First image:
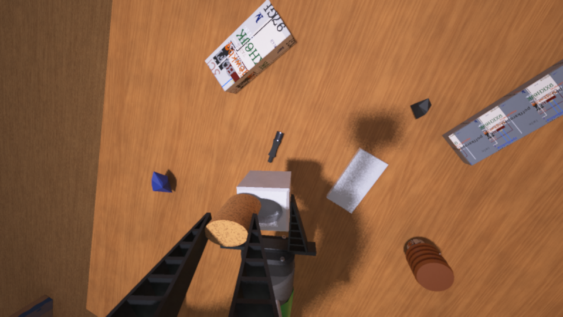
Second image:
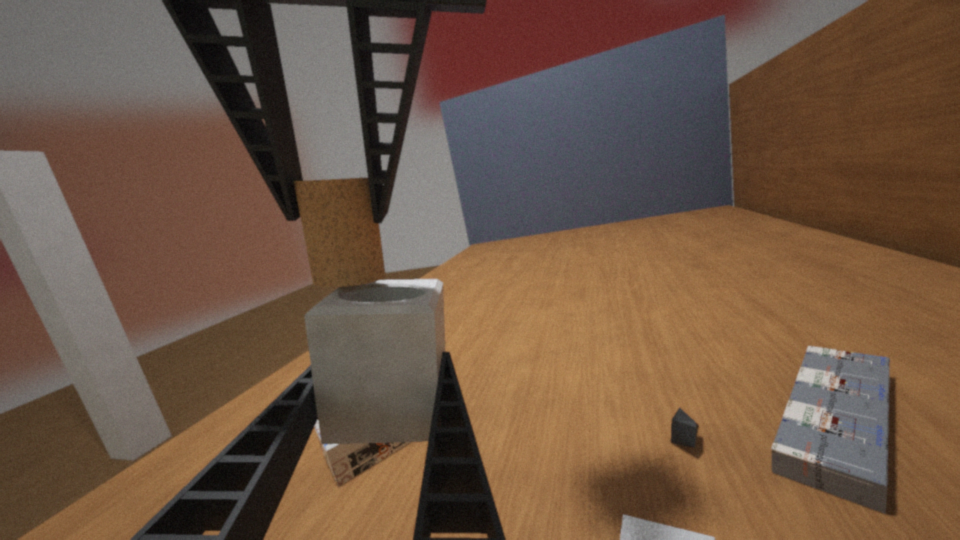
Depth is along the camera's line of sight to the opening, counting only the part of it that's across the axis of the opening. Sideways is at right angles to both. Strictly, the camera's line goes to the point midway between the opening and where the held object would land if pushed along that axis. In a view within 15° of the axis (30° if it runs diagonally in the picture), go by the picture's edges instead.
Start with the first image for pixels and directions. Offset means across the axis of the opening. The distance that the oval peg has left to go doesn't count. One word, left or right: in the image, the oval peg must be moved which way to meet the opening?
right

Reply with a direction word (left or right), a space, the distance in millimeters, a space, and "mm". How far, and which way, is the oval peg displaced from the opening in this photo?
left 16.6 mm

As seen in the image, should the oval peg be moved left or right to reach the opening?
Right

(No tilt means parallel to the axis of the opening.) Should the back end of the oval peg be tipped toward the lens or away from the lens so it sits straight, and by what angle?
Toward the lens, 3.0°
